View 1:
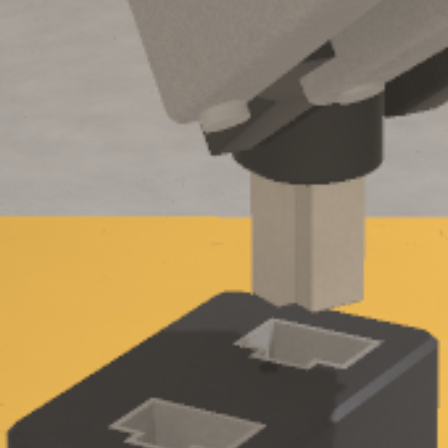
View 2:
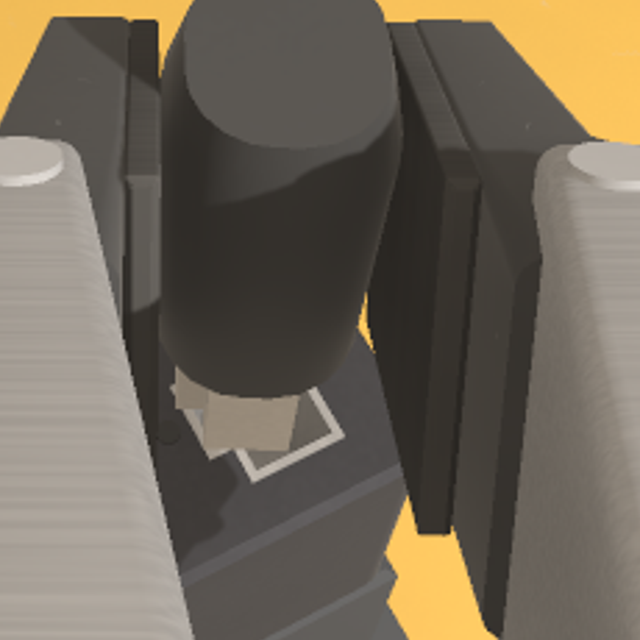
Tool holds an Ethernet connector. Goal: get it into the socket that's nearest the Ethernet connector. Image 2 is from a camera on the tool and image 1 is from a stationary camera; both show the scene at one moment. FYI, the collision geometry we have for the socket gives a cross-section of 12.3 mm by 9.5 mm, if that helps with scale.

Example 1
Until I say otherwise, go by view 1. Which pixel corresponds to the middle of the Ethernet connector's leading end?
x=307, y=291
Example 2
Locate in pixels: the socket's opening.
x=307, y=343
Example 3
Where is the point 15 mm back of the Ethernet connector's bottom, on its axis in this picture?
x=306, y=161
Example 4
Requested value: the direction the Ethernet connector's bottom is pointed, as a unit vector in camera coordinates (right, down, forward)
[0.07, 0.95, 0.30]
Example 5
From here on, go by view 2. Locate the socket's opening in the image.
x=258, y=389
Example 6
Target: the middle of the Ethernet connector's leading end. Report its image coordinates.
x=243, y=381
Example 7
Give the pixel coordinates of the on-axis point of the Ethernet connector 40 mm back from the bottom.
x=279, y=112
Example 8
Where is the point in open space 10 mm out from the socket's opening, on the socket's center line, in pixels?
x=266, y=339
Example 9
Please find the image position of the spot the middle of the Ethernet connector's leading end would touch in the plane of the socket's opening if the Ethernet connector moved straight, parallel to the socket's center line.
x=239, y=417
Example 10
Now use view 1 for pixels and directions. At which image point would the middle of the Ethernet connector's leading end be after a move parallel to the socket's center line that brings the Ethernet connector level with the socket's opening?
x=307, y=353
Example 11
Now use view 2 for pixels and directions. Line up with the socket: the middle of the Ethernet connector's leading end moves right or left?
Right
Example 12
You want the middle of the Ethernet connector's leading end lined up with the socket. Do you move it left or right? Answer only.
Right
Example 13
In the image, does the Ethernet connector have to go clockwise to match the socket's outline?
No.
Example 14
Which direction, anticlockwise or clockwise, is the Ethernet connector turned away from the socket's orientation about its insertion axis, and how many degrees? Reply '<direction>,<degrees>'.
clockwise,27
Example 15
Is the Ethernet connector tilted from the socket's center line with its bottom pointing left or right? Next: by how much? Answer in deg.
0 degrees
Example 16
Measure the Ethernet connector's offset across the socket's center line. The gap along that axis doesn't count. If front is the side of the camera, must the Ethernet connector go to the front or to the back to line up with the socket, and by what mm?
To the back, 2.8 mm.
